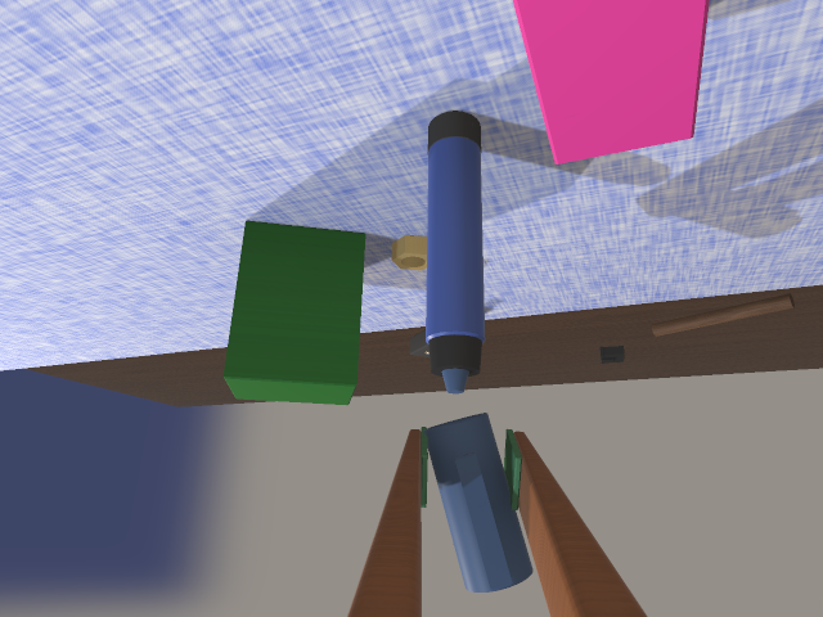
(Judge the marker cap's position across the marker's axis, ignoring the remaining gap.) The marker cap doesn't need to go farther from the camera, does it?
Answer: No, it doesn't.

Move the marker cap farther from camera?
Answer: No

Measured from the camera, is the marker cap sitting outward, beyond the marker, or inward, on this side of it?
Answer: Outward

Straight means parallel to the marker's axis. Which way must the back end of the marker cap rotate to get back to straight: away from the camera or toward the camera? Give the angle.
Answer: Toward the camera, 12°

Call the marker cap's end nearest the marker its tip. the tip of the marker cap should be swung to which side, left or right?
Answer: right

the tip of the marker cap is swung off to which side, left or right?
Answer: left

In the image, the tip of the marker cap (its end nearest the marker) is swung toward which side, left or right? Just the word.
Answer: left
